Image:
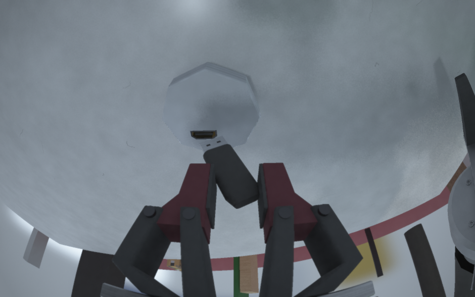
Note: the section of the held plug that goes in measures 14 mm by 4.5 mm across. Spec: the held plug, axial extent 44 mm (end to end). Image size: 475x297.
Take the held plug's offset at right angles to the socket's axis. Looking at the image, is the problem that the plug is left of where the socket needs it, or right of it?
It's right of it.

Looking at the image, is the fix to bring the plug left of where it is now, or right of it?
The fix is to bring it left.

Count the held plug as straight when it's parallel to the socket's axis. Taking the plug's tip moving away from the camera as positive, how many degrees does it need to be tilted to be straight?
-7°

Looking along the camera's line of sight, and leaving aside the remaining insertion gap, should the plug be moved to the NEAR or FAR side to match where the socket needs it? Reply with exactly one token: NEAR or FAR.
FAR

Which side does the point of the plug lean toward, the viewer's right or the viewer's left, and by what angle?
The viewer's left, 25°

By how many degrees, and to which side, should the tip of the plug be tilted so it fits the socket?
25° to the right
